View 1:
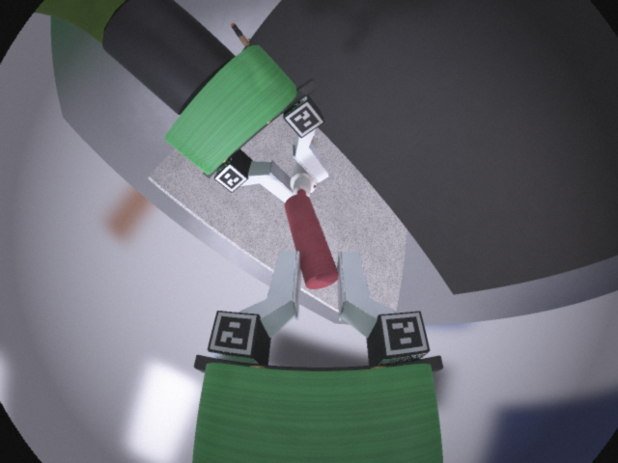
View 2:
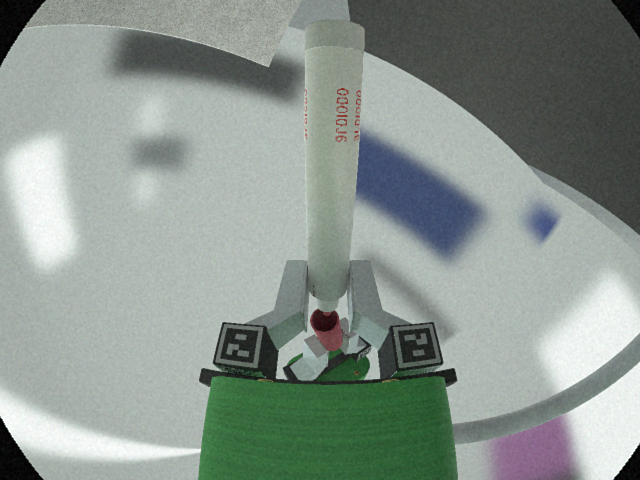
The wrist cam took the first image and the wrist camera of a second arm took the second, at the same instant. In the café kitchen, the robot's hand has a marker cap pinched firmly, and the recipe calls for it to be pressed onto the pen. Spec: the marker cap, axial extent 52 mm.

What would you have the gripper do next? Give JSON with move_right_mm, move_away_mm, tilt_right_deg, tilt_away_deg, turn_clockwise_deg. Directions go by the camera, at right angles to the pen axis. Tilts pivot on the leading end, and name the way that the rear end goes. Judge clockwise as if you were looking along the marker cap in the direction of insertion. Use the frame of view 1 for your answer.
{"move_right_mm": 1.5, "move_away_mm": -0.3, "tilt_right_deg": -18, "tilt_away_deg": -9, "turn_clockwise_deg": 0}

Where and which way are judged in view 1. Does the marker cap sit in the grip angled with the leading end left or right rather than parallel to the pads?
left
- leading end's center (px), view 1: (297, 203)
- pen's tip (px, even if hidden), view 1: (300, 199)
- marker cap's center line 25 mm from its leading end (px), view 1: (307, 236)
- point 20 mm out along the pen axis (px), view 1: (298, 219)
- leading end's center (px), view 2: (324, 319)
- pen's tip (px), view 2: (327, 313)
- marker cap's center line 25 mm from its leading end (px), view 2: (328, 331)
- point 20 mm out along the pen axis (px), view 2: (326, 333)
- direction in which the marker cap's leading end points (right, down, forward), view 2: [-0.09, -0.61, -0.79]
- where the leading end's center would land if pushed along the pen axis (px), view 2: (324, 314)
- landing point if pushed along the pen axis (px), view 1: (298, 199)
